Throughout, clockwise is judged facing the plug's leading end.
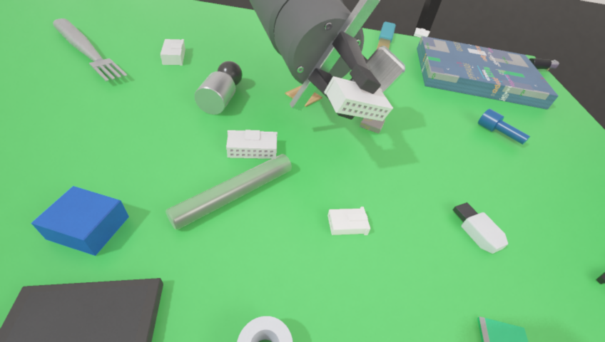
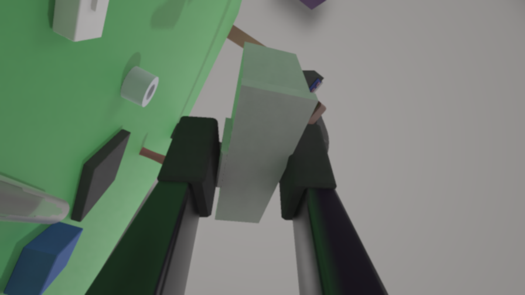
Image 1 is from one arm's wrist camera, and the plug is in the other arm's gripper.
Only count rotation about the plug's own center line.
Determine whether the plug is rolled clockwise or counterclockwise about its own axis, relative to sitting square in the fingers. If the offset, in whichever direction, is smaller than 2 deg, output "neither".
counterclockwise
